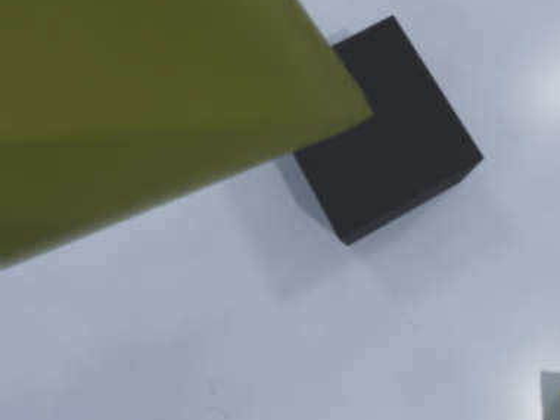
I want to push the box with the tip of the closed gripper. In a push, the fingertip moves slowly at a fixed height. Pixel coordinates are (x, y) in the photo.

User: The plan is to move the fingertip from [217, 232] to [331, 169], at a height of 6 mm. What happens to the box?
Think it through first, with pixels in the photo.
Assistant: In the photo, it goes mostly right.
The center of mass is at [368, 139]. Projected to the push's height, it's at [369, 150].
The push's line passes through the center of mass.
Pushing right, through the center of mass, slides it with almost no turn.
Answer: It slides along with almost no turn.
